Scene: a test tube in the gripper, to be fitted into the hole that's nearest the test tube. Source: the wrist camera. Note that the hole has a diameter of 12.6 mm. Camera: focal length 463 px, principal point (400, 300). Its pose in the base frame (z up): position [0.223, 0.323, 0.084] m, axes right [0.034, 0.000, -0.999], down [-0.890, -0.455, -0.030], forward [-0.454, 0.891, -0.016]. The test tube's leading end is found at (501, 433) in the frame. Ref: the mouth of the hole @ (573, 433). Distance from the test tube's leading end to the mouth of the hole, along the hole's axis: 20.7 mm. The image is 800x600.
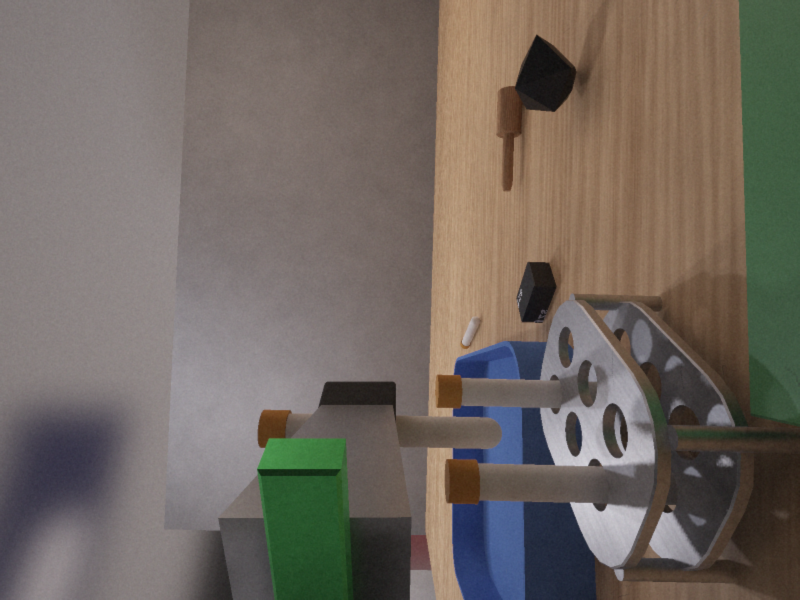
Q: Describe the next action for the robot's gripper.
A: It's lined up and straight, so slide it straight in.
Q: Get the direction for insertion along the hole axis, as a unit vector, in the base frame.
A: [0.00, 0.00, -1.00]
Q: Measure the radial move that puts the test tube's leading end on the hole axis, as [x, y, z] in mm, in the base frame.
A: [0.7, -0.2, 0.0]
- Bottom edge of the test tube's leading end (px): (501, 440)
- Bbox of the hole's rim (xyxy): [565, 411, 582, 456]
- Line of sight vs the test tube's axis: 76°
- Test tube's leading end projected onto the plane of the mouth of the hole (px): (572, 435)
